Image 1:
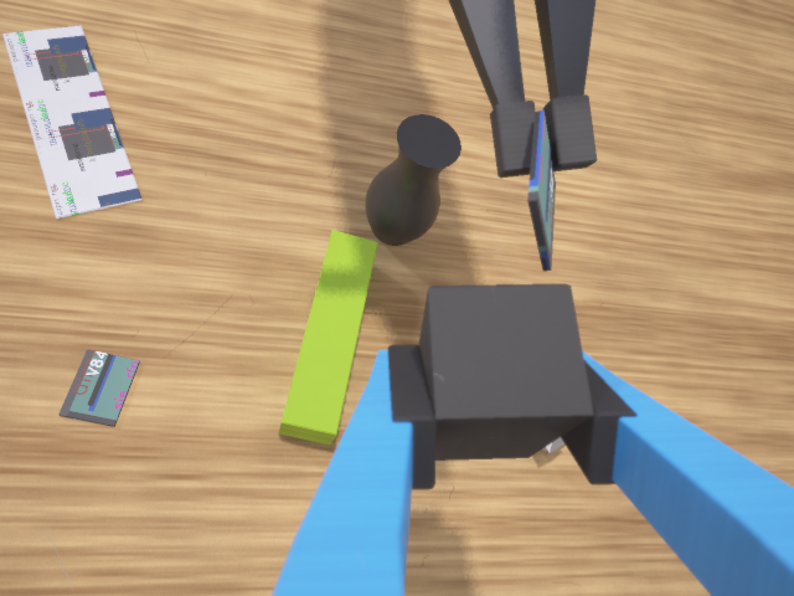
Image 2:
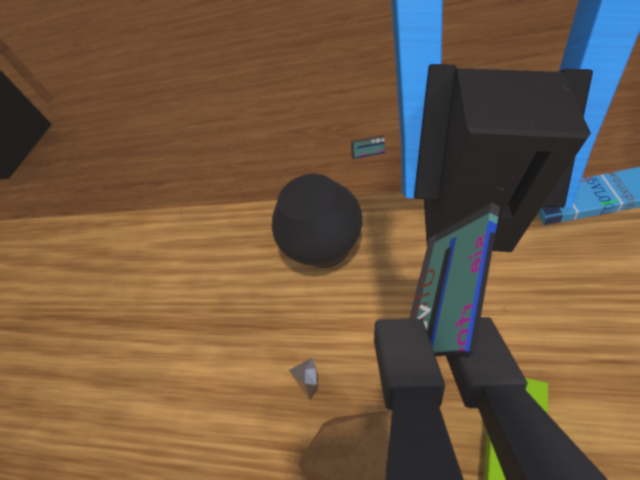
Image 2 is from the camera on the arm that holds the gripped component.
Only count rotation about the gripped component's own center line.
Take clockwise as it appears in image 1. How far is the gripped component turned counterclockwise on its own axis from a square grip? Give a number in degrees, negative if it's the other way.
19

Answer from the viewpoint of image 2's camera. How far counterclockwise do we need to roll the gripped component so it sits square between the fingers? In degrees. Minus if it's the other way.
19

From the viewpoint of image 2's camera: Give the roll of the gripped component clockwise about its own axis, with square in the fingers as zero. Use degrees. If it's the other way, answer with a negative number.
19
